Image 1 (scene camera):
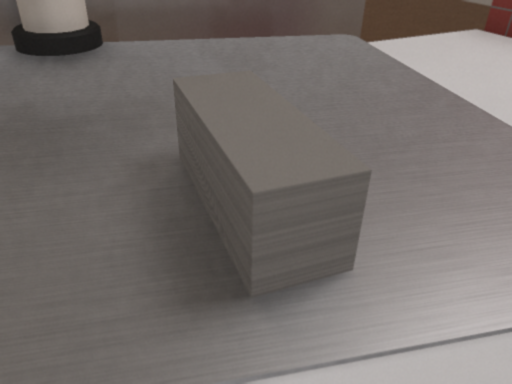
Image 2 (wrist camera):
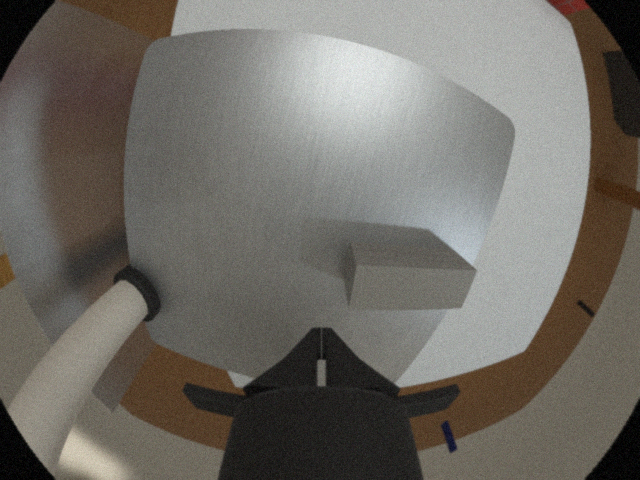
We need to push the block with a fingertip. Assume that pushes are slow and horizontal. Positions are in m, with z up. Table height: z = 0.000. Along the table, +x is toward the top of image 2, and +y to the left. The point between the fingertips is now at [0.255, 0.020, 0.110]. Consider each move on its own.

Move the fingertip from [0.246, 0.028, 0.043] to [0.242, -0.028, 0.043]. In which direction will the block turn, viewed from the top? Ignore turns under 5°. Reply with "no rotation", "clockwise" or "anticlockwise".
no rotation

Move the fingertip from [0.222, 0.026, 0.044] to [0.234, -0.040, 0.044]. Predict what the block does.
It slides along with almost no turn.

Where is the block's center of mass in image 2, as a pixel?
[409, 276]
